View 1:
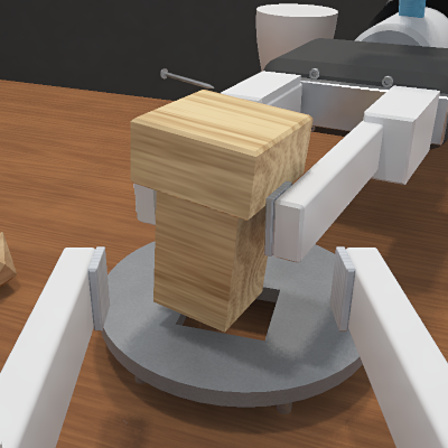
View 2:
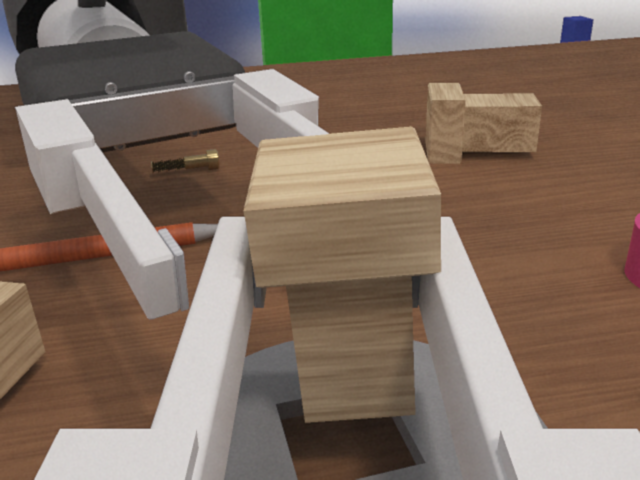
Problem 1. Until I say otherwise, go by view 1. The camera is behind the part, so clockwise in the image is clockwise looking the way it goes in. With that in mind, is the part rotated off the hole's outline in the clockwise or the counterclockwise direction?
It's rotated off in the clockwise direction.
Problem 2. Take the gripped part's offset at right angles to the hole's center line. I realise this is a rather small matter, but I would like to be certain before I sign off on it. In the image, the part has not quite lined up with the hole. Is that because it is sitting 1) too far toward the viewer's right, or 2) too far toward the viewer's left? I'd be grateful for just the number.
2
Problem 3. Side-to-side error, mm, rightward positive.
-7.8 mm
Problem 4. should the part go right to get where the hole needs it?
yes
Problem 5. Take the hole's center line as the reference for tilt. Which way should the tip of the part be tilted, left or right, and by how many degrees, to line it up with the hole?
Right, 3 degrees
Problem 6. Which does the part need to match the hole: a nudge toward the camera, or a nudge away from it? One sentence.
It needs a nudge away from the camera.
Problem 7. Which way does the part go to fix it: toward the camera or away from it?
Away from the camera, 6.9 mm.
